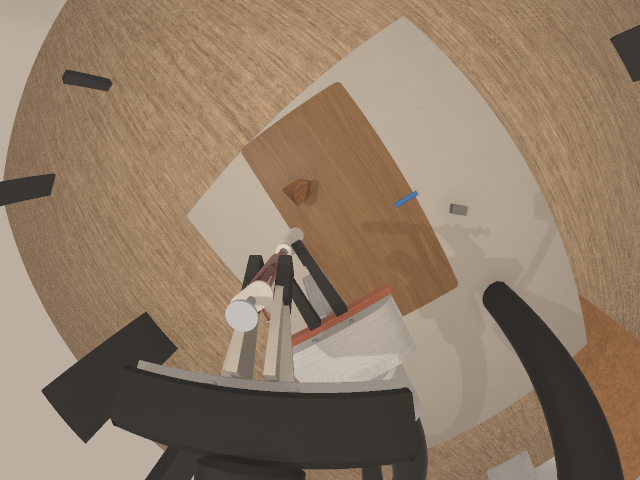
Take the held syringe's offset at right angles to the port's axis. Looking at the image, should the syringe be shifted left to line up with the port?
No
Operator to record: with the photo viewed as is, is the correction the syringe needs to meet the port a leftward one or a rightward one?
Rightward
